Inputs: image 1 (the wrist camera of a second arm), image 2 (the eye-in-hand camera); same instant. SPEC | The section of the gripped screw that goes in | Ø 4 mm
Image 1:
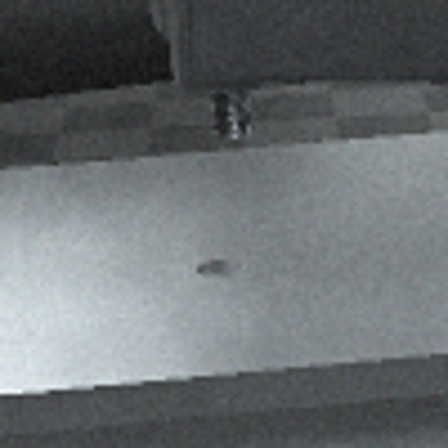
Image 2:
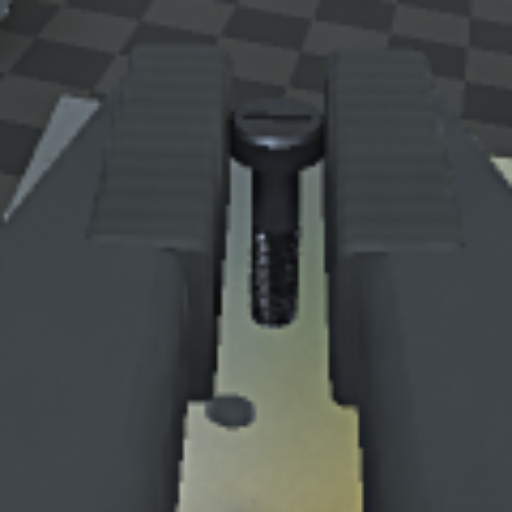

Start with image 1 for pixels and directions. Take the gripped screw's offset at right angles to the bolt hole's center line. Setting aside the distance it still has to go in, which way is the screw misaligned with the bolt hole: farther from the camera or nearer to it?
Farther
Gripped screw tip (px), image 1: [233, 131]
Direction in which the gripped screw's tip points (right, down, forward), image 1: [0.04, 0.84, 0.54]
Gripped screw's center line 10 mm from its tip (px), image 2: [275, 214]
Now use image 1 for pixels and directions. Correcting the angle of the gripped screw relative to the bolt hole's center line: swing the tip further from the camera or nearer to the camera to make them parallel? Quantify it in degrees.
6.0 deg nearer
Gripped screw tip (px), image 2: [274, 315]
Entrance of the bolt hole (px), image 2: [230, 410]
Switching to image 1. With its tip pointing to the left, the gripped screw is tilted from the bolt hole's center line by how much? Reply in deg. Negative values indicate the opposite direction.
0.8
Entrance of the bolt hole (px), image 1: [219, 267]
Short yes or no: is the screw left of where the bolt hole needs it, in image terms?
No
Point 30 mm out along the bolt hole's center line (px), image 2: [270, 122]
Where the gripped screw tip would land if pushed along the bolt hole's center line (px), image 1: [241, 257]
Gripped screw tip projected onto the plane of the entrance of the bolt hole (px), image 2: [256, 431]
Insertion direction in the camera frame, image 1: [0.05, 0.89, 0.45]
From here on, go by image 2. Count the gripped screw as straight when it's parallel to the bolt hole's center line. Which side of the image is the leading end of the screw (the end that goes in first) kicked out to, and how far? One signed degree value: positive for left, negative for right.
-6.1°
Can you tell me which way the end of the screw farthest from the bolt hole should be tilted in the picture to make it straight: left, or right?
Right
